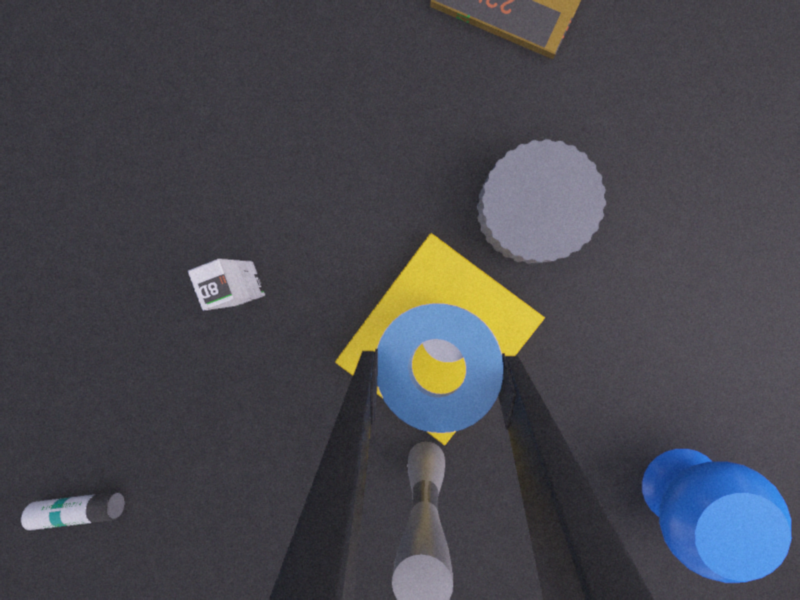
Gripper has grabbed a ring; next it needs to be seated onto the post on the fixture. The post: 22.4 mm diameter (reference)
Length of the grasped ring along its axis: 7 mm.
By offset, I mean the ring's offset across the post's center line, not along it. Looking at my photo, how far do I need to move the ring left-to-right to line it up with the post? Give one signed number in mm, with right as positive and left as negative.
+3.8 mm
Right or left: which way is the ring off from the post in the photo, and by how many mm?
Left, 3.8 mm
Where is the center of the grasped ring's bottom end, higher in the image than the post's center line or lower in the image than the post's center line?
lower
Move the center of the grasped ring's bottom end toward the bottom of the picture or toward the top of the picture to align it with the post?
up
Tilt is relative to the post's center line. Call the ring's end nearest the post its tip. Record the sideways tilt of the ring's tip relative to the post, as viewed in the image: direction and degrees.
Right, 9.3°
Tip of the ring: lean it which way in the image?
Left
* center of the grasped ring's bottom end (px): [439, 365]
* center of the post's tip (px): [448, 336]
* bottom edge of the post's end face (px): [447, 362]
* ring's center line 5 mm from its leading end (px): [437, 367]
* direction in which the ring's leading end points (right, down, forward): [0.23, 0.00, 0.97]
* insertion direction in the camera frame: [0.07, -0.05, 1.00]
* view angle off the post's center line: 7.8°
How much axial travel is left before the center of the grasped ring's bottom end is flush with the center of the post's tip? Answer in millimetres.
Can't tell exactly when looking along the axis: about 0 to 16 mm. A side view would settle it.
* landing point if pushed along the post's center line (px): [439, 361]
